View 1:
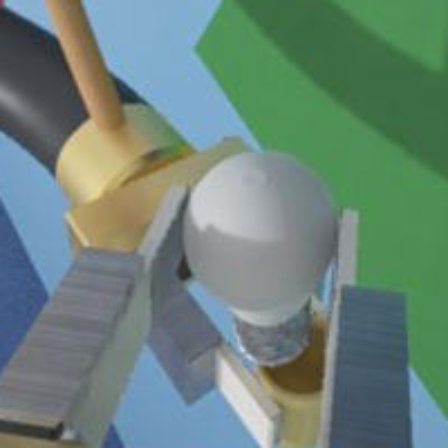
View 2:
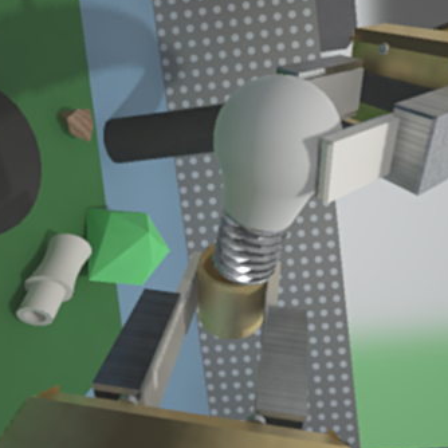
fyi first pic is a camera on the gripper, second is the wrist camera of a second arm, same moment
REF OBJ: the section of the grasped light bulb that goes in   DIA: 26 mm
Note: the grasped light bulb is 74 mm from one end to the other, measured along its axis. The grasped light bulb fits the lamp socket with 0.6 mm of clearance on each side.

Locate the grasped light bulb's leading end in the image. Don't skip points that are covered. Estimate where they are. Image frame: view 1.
(274, 327)

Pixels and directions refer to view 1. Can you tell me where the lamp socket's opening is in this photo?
(302, 353)

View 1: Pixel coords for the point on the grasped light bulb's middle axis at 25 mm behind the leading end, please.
(268, 285)

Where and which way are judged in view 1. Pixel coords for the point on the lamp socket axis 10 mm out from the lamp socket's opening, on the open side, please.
(304, 334)

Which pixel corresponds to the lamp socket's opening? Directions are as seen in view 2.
(234, 261)

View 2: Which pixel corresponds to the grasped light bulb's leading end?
(243, 262)

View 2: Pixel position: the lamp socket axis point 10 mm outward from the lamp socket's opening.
(235, 242)

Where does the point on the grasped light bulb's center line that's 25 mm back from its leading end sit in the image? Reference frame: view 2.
(258, 210)

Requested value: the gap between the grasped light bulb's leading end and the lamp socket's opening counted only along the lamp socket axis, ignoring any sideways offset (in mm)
7.7

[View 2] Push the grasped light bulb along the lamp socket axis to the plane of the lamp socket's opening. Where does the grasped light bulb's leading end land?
(242, 277)

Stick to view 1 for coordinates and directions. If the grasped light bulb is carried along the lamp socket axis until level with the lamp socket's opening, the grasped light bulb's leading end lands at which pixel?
(273, 342)

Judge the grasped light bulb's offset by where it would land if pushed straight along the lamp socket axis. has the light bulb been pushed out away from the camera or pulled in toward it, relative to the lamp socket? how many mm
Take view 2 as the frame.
pulled in toward the camera, 9.6 mm

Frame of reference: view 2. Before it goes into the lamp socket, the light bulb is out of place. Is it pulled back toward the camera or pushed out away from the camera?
Pulled back
